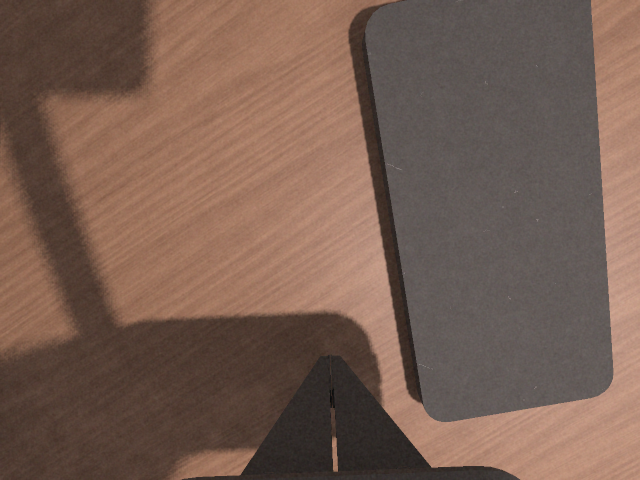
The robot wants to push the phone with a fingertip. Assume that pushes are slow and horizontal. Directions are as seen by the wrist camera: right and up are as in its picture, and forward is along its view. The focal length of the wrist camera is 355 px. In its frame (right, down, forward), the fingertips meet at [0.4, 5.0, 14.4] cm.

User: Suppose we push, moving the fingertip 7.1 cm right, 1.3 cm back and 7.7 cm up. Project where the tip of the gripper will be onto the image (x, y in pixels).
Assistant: [524, 168]

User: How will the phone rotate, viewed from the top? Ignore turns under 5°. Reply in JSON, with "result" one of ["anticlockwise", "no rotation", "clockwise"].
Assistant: {"result": "no rotation"}

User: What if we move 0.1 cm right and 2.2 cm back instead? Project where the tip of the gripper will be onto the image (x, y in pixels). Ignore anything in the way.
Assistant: [335, 386]
